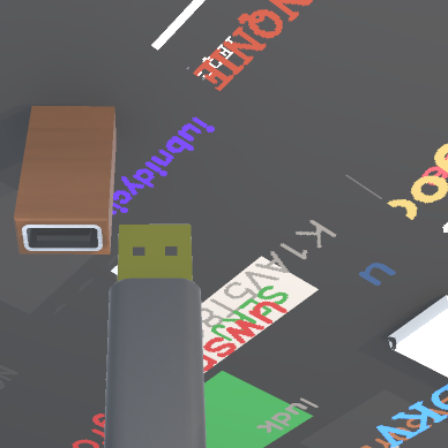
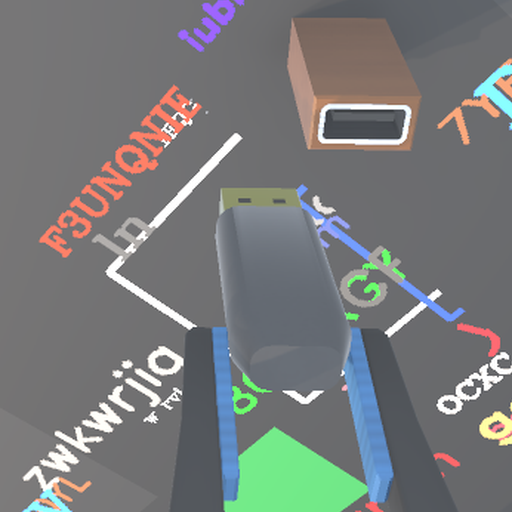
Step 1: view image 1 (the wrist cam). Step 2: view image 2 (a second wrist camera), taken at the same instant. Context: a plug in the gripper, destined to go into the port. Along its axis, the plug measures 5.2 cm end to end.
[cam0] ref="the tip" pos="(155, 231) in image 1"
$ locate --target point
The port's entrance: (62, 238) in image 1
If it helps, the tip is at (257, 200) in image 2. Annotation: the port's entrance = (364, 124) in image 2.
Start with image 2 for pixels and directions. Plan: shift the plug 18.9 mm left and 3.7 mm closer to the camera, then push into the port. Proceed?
No. That move goes the wrong way. Swing the plug's tail end 2° left and 8° farther from the camera, pivoting on its tip. Shift the plug 18.9 mm right and 3.7 mm closer to the camera. Then guide it straight in.
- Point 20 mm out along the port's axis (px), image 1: (53, 323)
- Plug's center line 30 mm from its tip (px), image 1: (155, 393)
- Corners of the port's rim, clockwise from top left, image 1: (26, 227), (97, 227), (98, 248), (28, 247)
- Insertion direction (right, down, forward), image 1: [-0.01, -0.70, 0.72]
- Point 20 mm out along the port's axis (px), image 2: (386, 187)
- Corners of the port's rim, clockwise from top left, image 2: (326, 108), (406, 109), (401, 139), (322, 139)
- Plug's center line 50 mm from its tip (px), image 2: (293, 359)
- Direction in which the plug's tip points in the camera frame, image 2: [0.01, -0.52, 0.86]
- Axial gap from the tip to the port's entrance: 7.8 mm
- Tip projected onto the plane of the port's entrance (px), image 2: (254, 176)
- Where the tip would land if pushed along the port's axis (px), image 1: (155, 199)
